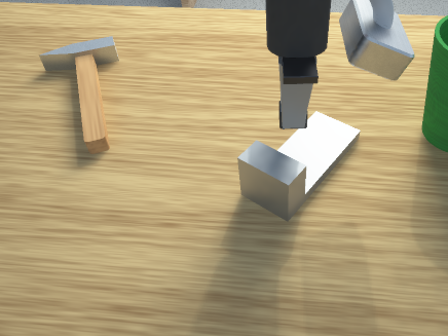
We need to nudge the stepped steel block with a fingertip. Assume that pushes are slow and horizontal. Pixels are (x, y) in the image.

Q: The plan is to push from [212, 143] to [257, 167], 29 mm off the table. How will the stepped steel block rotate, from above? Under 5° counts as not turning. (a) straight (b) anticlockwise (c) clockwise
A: b
